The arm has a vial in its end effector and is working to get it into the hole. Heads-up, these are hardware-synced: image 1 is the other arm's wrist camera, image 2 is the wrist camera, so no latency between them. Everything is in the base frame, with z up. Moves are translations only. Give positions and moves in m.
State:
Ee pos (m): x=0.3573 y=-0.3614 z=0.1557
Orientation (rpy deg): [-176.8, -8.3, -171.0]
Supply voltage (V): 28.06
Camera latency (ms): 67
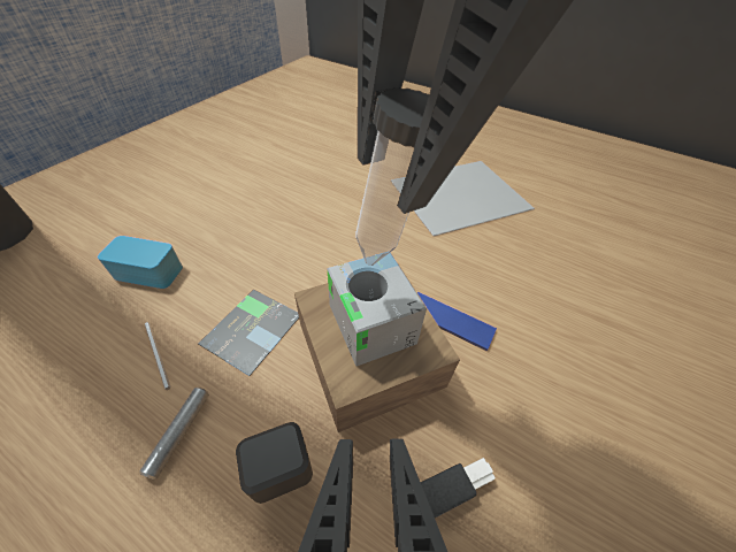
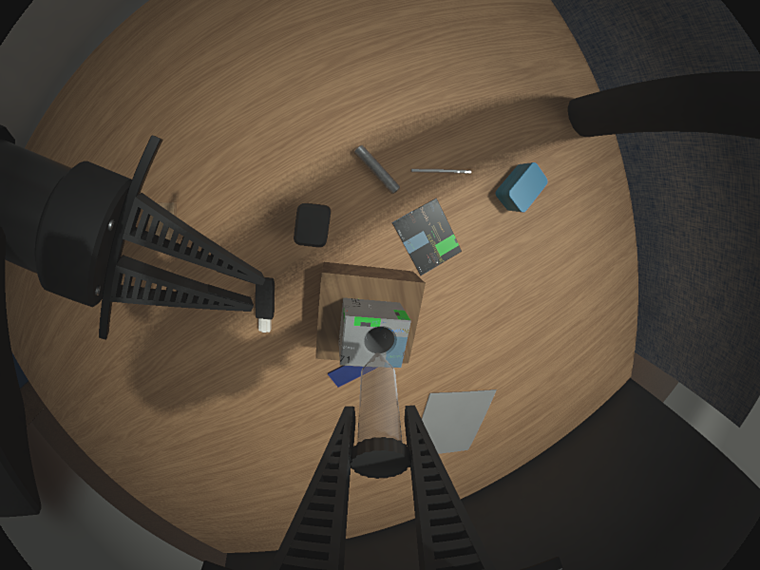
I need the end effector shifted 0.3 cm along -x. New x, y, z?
x=0.3543 y=-0.3614 z=0.1557

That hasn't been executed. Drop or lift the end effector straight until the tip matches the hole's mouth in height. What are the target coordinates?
x=0.3573 y=-0.3614 z=0.1305
